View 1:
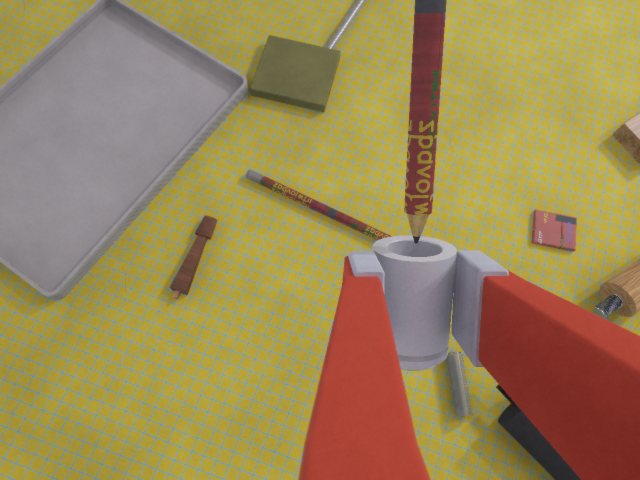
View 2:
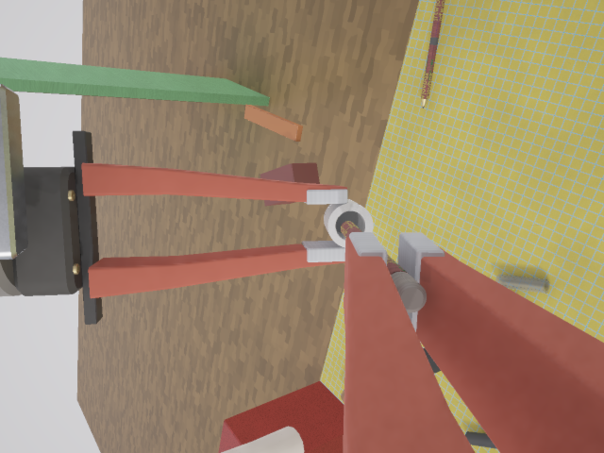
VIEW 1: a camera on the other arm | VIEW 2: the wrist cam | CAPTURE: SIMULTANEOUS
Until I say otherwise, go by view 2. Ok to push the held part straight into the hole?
Yes. It's lined up and straight, so slide it straight in.
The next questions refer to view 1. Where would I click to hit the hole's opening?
(414, 247)
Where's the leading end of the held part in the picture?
(416, 243)
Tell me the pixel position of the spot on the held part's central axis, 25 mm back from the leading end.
(421, 148)
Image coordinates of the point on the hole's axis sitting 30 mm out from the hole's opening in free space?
(420, 135)
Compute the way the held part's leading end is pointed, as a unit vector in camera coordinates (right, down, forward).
[0.00, 0.95, 0.30]
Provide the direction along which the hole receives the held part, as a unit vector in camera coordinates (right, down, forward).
[0.00, 0.95, 0.30]
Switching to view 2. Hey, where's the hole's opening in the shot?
(350, 225)
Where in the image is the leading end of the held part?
(346, 226)
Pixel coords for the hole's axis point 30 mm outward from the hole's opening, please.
(359, 234)
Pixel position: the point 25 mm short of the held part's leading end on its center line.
(352, 233)
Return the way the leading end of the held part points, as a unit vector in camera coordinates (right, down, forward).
[-0.02, -0.13, 0.99]
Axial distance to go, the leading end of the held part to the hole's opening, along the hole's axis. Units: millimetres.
2.0 mm
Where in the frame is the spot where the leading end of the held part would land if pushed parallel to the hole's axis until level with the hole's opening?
(345, 225)
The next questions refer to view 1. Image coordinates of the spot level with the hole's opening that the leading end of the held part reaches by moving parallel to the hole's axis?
(415, 250)
